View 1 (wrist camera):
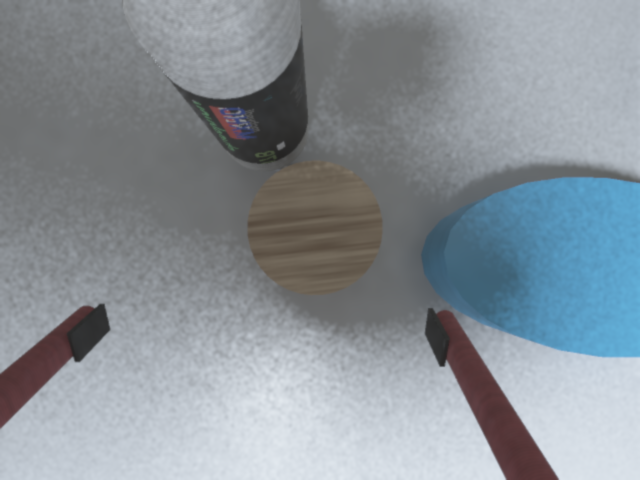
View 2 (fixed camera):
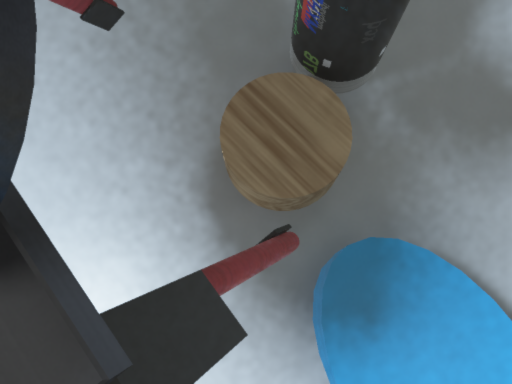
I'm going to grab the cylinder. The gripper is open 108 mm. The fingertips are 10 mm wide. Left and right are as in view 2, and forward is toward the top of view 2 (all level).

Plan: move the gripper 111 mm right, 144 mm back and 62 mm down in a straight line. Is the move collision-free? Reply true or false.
false
